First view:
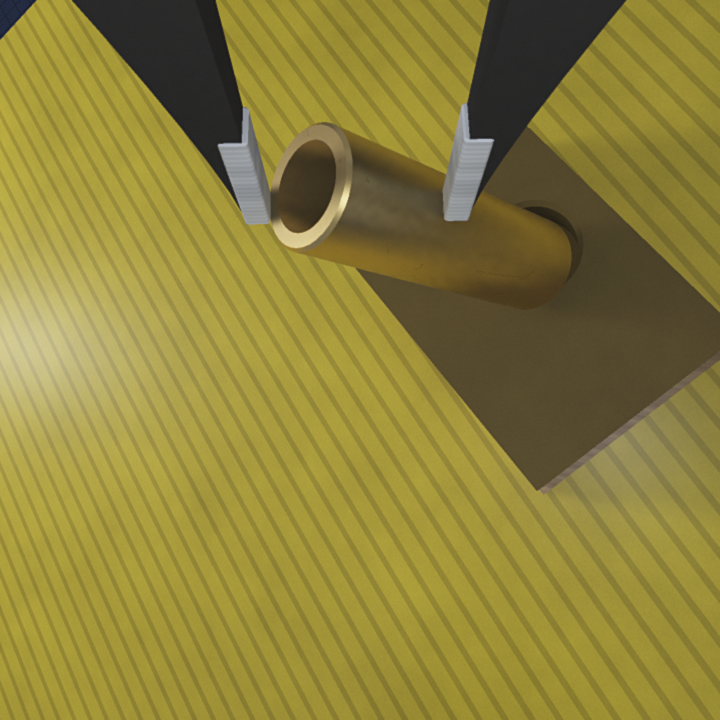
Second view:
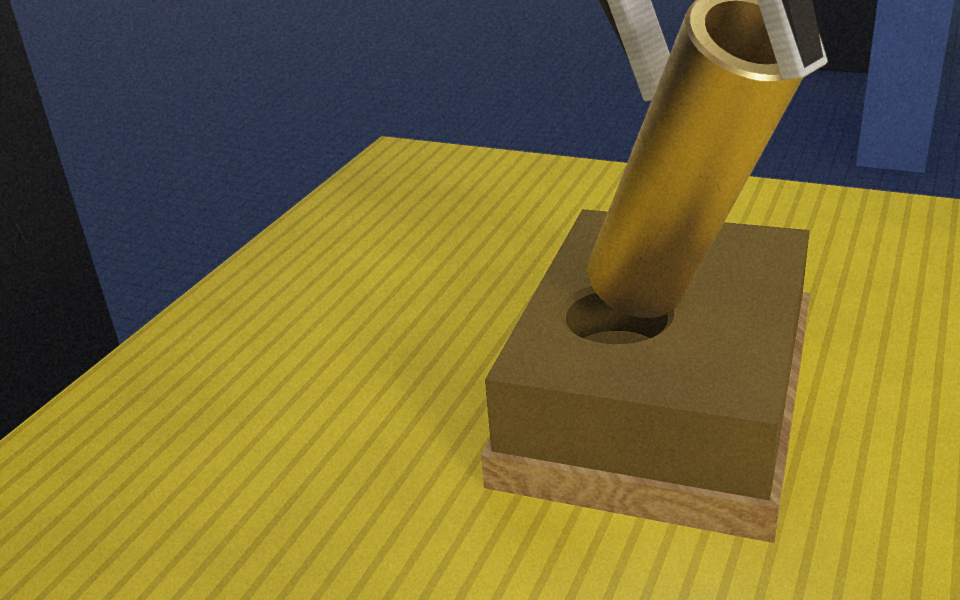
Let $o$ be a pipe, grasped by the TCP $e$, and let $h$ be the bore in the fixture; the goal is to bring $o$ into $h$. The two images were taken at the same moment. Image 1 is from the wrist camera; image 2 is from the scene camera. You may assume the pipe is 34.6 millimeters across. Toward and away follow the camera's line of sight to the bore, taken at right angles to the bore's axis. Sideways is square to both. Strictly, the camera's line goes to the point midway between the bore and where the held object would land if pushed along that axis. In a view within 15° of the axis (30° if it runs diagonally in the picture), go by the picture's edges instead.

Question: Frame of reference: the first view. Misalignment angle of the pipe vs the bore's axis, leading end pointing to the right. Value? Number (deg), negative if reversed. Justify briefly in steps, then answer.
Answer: Leading end at (529, 264)
50 mm back along its center line: (443, 234)
If it were straight, that would be at (509, 223)
The difference has a component of 66.4 px to the left
At about 3.28 px/mm, that's 66.4 / 3.28 = 20.2 mm
Its tail end leans asin(20.2 / 50) = 24° that way, so its leading end points to the right
Answer: 24

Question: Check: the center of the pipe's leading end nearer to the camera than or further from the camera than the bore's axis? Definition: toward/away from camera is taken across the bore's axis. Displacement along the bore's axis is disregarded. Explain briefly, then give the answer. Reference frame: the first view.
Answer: The first view: leading end at (529, 264), bore at (530, 248)
The second view: leading end at (636, 276), bore at (616, 312)
Let g be the gap along the axis, d the offset away from the first view's camera, and s the offset to the right in the first view
s ≈ -2.9 mm
In the first view it looks -5.2 mm out along the axis: 0.29 g + 0.96 d + 0.02 s = -5.2
In the second view it looks 12.2 mm out along the axis: 0.84 g - 0.47 d + 0.28 s = 12.2
Solving: g = 10.7 mm, d = -8.6 mm
Answer: Nearer

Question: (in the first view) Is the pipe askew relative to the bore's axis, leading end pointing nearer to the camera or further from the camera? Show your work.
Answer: Leading end at (529, 264)
50 mm back along its center line: (443, 234)
If it were straight, that would be at (509, 223)
The difference has a component of 25.0 px further from the camera
At about 3.01 px/mm, that's 25.0 / 3.01 = 8.3 mm
Its tail end leans asin(8.3 / 50) = 10° that way, so its leading end points nearer to the camera
Answer: Nearer

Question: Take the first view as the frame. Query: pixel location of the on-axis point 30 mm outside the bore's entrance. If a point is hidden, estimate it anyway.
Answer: (520, 225)

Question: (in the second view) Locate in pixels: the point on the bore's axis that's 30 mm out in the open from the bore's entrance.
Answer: (616, 235)

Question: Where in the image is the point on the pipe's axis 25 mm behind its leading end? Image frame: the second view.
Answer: (658, 230)

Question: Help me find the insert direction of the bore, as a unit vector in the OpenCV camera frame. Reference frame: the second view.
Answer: [0.07, 0.85, 0.52]

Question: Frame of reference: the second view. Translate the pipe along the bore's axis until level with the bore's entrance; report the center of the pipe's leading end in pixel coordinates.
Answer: (636, 302)

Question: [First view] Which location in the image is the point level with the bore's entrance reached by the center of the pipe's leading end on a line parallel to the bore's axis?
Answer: (532, 270)

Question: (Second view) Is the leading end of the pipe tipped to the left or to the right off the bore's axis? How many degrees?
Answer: 15 degrees left
